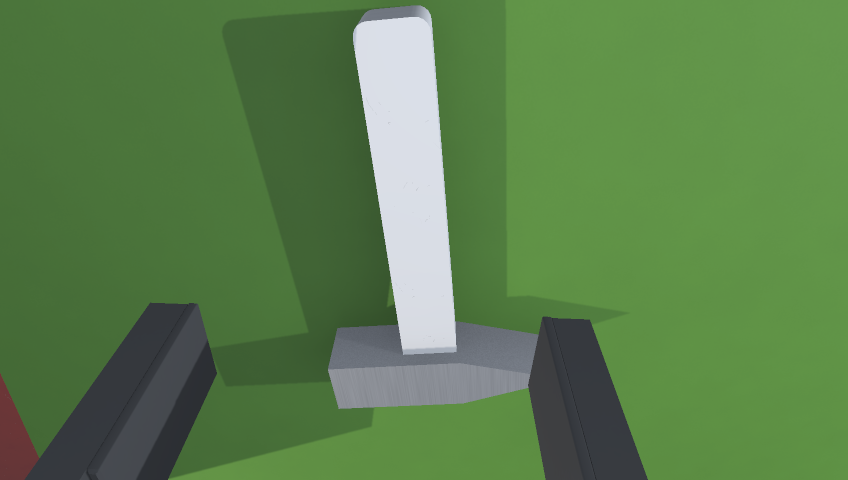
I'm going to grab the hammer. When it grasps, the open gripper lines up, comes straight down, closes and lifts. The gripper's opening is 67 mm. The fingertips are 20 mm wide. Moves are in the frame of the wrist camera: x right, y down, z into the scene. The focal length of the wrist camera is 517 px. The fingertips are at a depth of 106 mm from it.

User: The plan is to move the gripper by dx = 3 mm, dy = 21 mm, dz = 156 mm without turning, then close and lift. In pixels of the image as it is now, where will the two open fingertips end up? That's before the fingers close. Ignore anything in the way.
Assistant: [343, 322] and [475, 327]

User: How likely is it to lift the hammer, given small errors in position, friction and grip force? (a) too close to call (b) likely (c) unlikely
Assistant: c

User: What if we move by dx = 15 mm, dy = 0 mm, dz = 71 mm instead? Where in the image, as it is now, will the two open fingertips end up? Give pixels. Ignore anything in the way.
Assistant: [337, 299] and [532, 306]

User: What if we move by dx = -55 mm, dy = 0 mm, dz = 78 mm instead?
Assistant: [145, 297] and [333, 304]
